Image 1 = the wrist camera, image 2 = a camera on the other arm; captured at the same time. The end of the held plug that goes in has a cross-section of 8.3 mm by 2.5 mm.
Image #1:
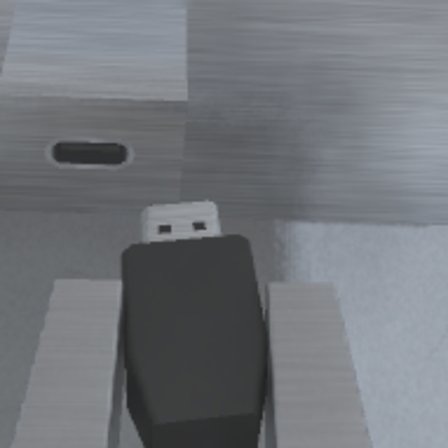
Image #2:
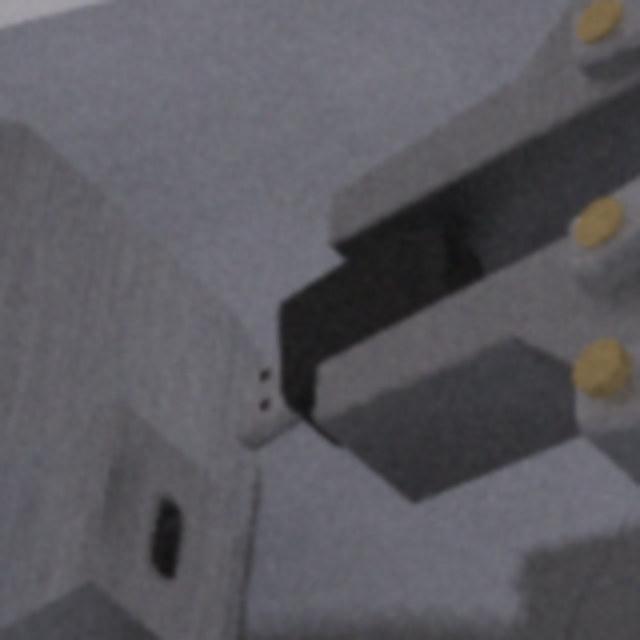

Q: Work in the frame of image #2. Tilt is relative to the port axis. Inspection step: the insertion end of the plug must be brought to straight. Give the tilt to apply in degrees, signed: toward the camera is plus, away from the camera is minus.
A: -4.5°

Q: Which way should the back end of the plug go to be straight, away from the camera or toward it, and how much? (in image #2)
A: Toward the camera, 4.5 degrees.

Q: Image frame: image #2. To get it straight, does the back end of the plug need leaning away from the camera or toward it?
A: Toward the camera

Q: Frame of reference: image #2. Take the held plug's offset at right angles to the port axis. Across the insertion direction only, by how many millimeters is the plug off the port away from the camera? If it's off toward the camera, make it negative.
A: +8.2 mm

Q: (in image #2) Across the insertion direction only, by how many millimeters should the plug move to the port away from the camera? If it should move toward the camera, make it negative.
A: -8.2 mm

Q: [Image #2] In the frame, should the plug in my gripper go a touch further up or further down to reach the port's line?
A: down

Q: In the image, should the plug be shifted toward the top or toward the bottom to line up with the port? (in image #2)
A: Toward the bottom

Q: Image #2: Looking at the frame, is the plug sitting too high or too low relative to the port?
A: Too high

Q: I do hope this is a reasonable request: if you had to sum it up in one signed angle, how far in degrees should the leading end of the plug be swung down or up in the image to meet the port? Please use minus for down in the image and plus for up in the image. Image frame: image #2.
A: +3.0°

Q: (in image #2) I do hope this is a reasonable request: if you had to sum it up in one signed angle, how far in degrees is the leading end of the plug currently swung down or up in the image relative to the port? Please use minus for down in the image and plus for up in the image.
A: -3.0°
